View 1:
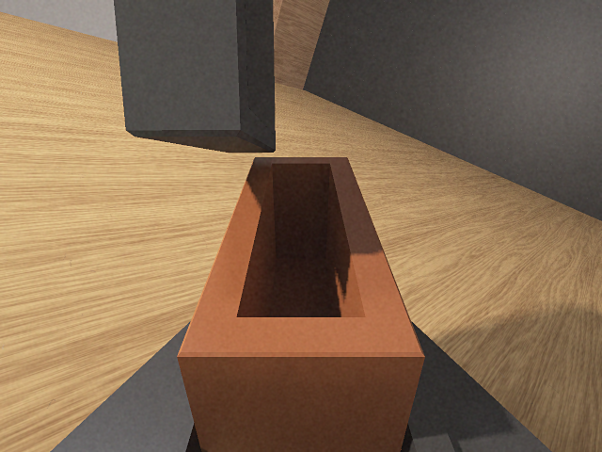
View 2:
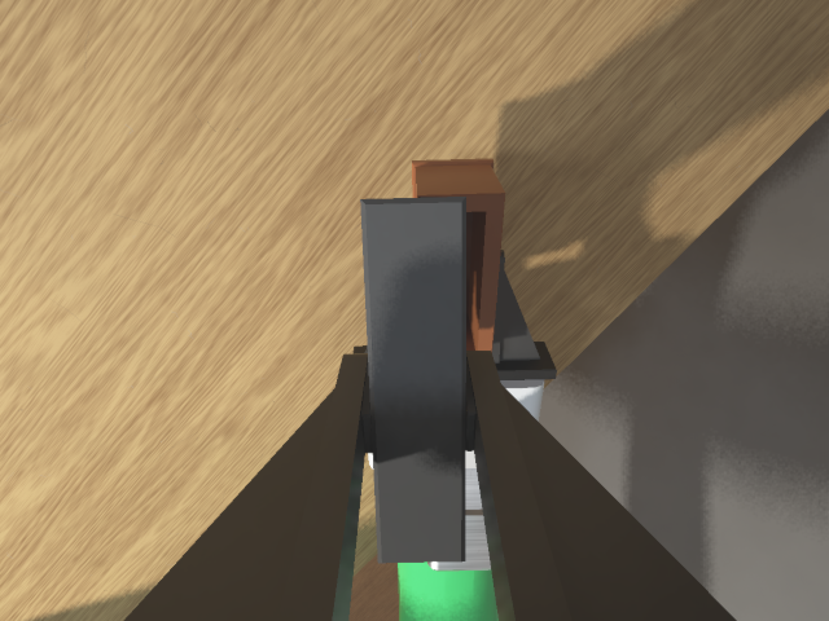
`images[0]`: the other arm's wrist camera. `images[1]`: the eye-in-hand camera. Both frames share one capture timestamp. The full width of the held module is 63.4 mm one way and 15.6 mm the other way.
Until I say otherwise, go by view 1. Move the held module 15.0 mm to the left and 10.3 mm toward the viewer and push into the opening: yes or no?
No. That move goes the wrong way. Tilt the held module's rear end 19° toward the viewer, pivoting on its leading end. Move the held module 15.0 mm to the right and 10.3 mm toward the viewer. Then guide it straight in.
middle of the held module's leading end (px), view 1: x=231, y=147
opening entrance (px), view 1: x=300, y=211
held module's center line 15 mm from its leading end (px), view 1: x=228, y=78
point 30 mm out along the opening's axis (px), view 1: x=300, y=62
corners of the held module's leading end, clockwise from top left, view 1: x=134, y=136, x=235, y=136, x=273, y=152, x=229, y=152
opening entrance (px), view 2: x=458, y=293
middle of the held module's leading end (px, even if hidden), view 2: x=416, y=290
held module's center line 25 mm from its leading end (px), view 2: x=417, y=305
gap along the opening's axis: 11.9 mm
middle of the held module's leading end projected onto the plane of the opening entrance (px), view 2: x=416, y=274
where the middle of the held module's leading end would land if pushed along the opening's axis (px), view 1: x=235, y=195
